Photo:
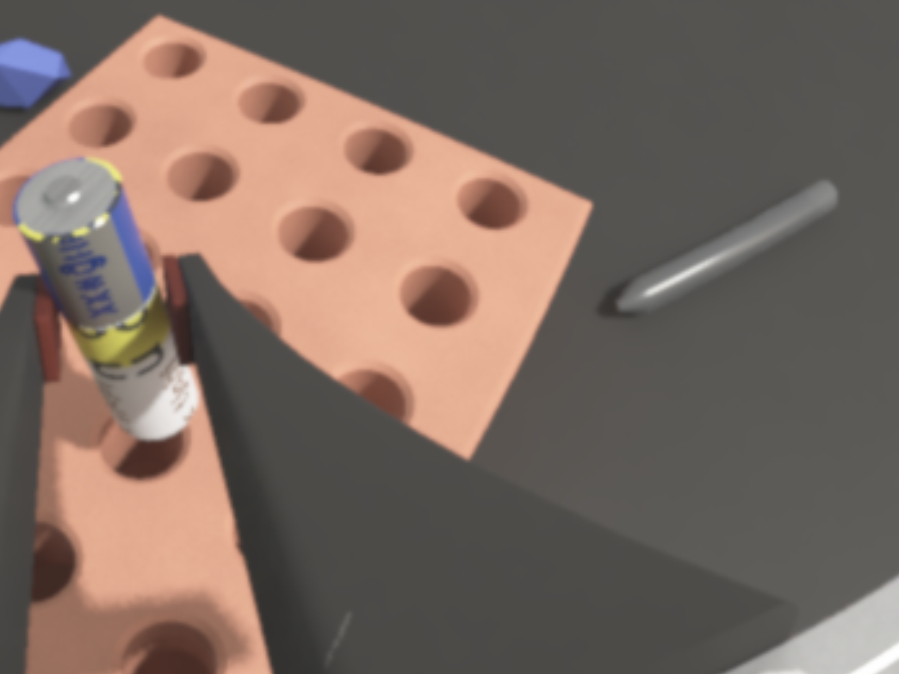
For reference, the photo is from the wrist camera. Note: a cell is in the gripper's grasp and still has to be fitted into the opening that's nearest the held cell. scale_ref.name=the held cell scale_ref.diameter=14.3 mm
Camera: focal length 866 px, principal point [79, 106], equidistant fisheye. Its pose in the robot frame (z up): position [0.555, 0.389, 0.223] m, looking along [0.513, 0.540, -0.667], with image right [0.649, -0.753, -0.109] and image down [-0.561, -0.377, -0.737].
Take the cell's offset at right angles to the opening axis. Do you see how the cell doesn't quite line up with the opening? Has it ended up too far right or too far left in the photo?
It's ended up too far right.
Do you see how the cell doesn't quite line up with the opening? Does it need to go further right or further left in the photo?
It needs to go further left.
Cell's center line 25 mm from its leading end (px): [117, 315]
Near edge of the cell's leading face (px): [158, 439]
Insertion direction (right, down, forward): [0.11, 0.74, 0.67]
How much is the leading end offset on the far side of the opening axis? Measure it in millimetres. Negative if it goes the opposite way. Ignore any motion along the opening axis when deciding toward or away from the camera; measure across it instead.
-3.0
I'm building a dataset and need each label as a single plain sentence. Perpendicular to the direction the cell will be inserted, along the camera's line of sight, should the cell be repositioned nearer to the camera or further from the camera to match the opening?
It should be repositioned further from the camera.
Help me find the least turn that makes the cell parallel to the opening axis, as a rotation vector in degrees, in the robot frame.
[10, 4, 0]
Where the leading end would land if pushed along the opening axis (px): [159, 450]
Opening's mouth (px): [140, 438]
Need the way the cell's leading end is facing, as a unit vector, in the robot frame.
[0.06, -0.18, -0.98]
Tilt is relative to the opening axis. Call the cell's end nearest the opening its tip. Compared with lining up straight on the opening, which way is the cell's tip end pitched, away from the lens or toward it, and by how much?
Toward the lens, 5°
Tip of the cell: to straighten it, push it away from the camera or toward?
Away
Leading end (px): [155, 403]
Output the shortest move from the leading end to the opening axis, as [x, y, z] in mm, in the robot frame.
[0.0, 4.4, 0.0]
